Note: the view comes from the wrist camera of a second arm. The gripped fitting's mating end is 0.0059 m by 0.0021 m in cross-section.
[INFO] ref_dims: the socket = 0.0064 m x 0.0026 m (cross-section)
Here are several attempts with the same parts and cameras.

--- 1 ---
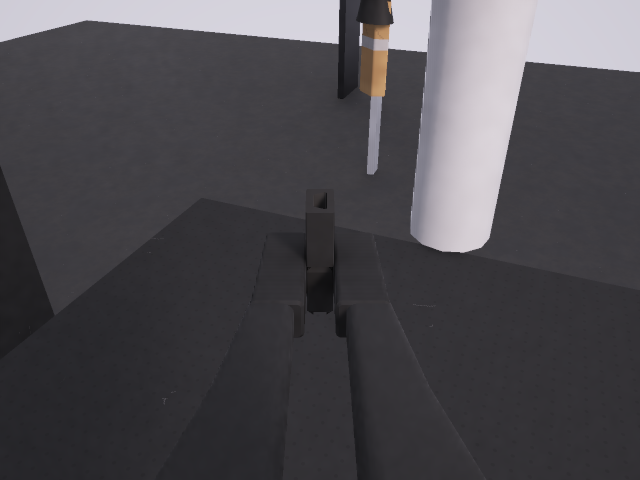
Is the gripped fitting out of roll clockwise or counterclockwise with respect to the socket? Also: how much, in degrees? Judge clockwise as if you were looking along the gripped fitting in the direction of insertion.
Counterclockwise, 23°
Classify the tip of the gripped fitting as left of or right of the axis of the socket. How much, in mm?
Right, 8 mm
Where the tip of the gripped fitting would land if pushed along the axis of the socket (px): (364, 201)

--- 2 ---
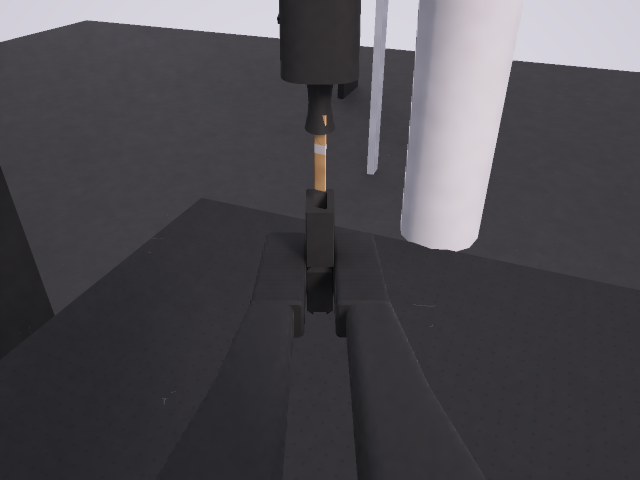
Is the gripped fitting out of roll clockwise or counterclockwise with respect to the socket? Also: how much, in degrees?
0°
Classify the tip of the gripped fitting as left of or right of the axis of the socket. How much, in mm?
0 mm
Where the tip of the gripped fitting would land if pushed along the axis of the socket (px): (320, 200)

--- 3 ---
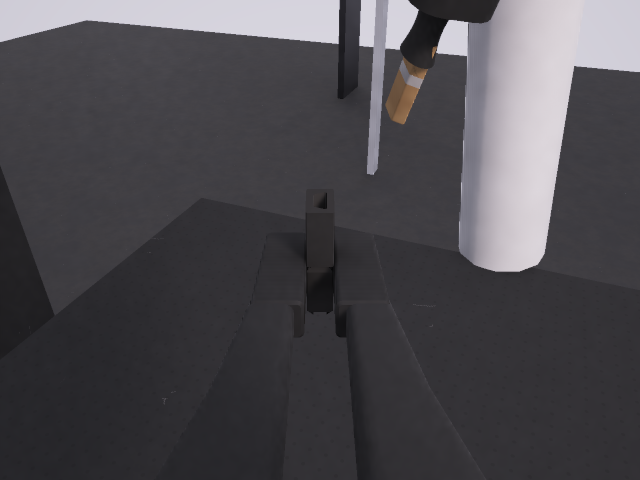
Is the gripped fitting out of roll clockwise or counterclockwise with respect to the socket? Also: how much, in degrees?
Counterclockwise, 11°
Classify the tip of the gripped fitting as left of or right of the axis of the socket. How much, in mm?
Right, 12 mm
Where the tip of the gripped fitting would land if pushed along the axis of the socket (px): (386, 204)

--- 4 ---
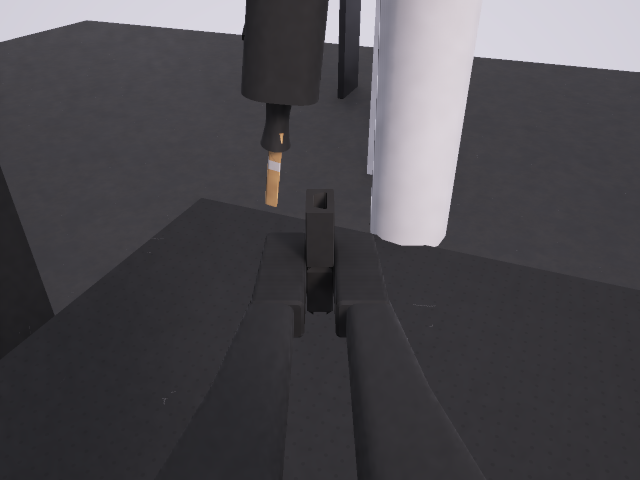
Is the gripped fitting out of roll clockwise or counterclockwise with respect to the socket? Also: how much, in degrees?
Counterclockwise, 4°
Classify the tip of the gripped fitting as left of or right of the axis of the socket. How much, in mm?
Left, 9 mm
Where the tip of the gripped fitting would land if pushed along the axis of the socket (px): (271, 202)

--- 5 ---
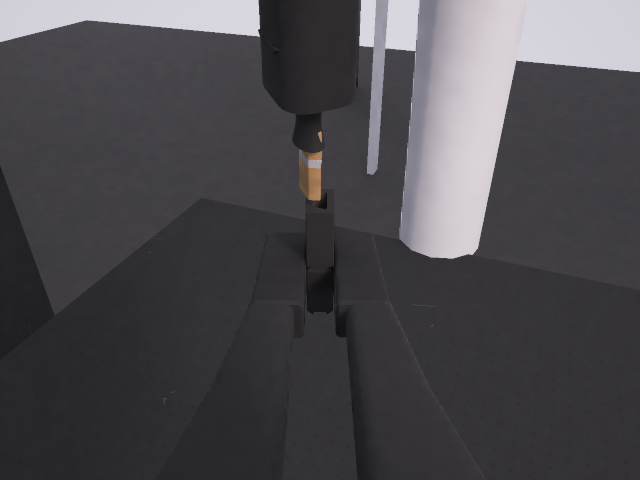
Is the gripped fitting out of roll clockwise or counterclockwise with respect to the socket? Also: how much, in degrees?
Counterclockwise, 24°
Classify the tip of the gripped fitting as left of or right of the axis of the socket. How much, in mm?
Left, 2 mm
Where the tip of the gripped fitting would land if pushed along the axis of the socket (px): (309, 203)

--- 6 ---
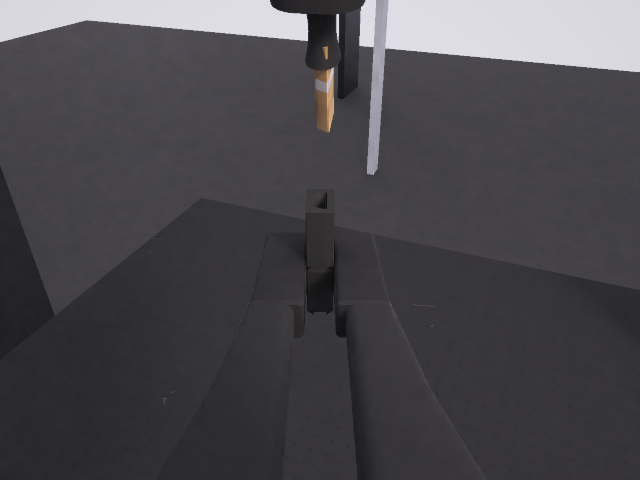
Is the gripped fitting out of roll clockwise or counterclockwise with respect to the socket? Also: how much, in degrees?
Clockwise, 9°
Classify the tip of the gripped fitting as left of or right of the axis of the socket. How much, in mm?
Right, 1 mm
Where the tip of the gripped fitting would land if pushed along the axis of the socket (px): (324, 212)

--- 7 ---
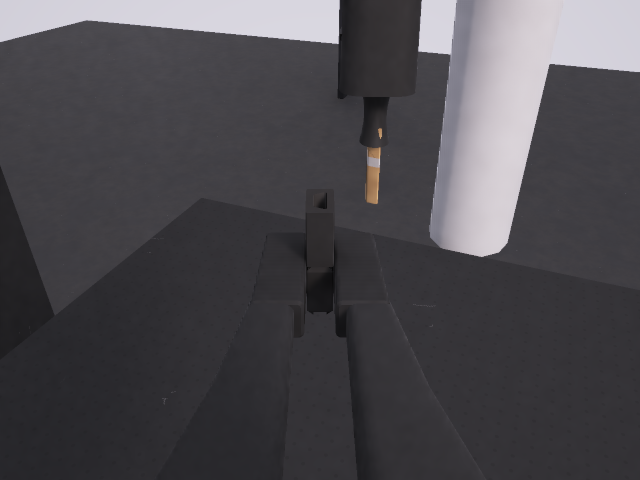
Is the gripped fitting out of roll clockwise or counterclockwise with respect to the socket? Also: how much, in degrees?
Clockwise, 3°
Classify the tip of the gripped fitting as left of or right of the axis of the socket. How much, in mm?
Right, 9 mm
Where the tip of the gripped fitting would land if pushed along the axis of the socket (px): (371, 199)

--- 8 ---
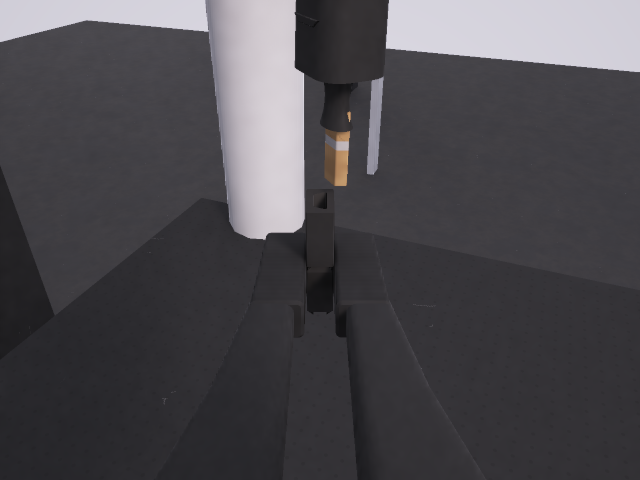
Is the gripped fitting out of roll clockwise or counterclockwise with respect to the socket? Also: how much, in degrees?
Counterclockwise, 28°
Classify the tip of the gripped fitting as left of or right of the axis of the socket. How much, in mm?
Right, 3 mm
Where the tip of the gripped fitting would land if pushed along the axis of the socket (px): (333, 193)
